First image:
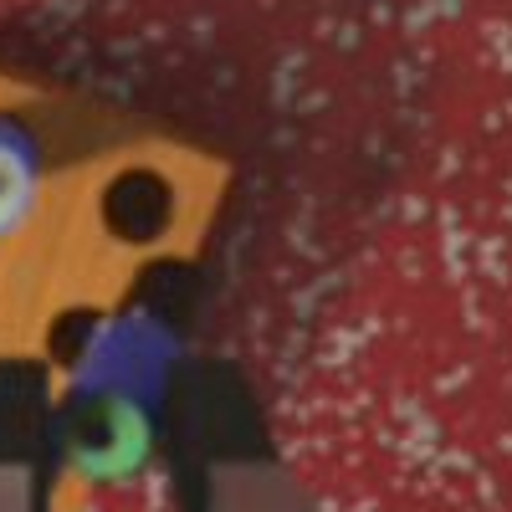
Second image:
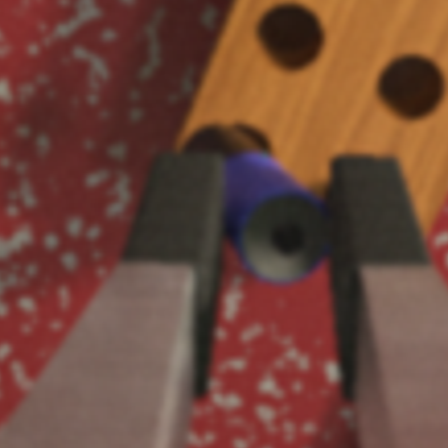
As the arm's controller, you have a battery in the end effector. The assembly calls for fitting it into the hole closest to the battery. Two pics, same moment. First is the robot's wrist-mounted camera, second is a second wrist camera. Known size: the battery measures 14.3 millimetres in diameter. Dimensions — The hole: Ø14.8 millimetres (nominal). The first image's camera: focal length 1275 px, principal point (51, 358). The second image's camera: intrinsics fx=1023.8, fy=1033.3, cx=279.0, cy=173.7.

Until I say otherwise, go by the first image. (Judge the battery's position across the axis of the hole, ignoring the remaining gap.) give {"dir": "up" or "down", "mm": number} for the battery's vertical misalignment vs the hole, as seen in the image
{"dir": "down", "mm": 8.7}
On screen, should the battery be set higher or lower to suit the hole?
higher
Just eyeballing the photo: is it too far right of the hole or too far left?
It's too far right.
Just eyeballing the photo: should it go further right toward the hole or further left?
It should go further left.
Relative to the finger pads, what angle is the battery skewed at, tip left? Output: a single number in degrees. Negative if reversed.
-15
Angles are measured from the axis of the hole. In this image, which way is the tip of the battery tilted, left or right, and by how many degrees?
Right, 15 degrees
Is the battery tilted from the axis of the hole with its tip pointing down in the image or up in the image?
up
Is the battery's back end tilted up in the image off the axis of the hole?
no
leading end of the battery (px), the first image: (169, 294)
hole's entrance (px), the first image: (138, 206)
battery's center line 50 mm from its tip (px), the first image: (98, 433)
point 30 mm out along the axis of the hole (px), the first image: (149, 245)
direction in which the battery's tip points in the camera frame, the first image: [0.27, -0.41, 0.87]
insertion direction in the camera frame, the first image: [0.01, -0.32, 0.95]
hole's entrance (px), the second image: (239, 155)
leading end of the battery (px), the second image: (215, 160)
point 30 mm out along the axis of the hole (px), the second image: (233, 207)
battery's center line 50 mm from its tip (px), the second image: (286, 237)
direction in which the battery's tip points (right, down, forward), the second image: [-0.26, -0.23, 0.94]
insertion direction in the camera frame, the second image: [0.00, -0.34, 0.94]
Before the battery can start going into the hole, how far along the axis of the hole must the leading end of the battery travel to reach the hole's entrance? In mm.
Hard to tell at this size: probably 21 to 45 mm. A closer look would settle it.
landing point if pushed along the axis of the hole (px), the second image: (222, 116)
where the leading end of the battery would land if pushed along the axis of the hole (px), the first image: (157, 252)
